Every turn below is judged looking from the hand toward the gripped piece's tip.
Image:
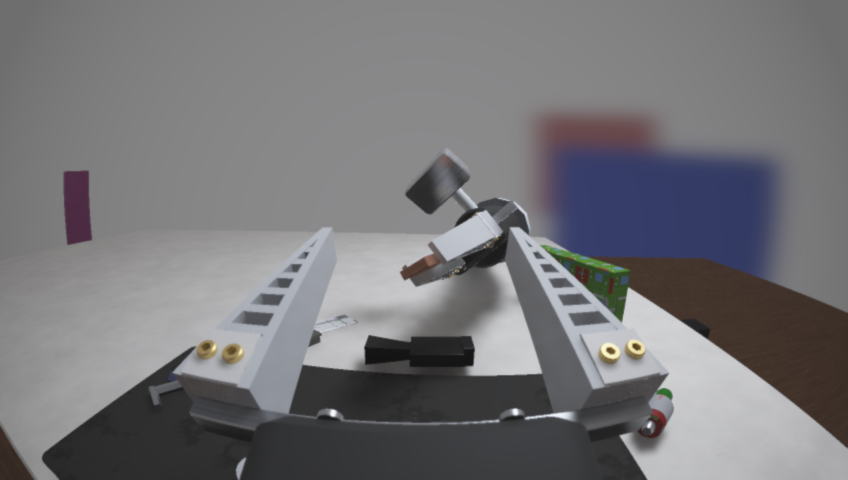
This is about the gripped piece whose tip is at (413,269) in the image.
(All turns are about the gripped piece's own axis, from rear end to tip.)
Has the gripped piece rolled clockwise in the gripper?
no
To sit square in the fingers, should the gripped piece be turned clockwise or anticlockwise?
clockwise
